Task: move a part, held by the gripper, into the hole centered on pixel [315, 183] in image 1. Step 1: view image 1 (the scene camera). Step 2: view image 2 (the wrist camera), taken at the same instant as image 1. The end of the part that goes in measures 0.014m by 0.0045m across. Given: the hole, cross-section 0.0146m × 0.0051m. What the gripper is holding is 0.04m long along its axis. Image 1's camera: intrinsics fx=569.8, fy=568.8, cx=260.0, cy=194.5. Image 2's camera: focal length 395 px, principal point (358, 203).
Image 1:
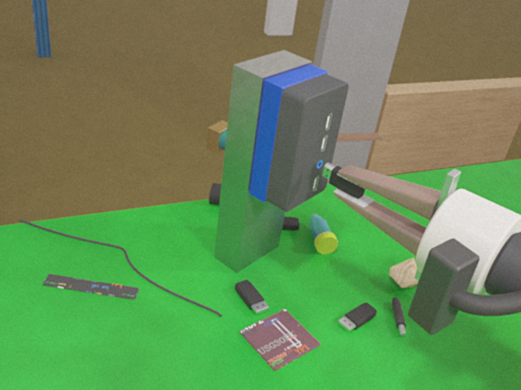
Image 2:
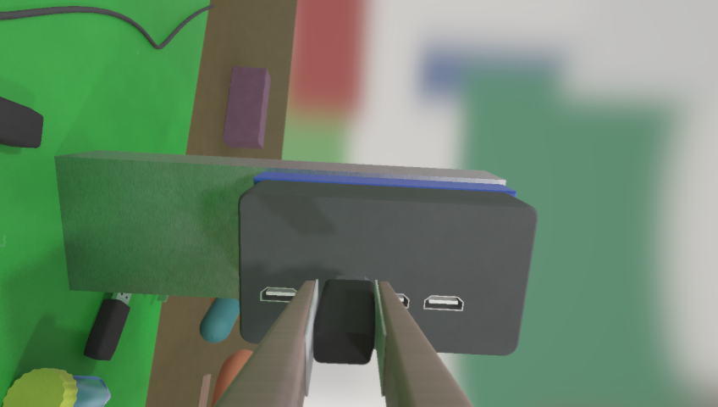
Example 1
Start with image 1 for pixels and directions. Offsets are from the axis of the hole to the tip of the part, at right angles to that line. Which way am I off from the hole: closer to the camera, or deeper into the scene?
Closer to the camera.

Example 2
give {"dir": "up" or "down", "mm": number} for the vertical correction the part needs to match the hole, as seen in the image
{"dir": "down", "mm": 15.0}

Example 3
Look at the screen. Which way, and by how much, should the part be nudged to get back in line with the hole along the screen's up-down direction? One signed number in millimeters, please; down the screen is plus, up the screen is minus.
+15.0 mm

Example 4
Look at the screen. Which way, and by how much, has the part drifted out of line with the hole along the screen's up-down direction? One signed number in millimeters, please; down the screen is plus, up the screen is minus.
-15.0 mm

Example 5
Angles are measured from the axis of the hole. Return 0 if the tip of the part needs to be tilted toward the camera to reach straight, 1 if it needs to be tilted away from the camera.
1

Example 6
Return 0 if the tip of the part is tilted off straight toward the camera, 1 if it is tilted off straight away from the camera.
0
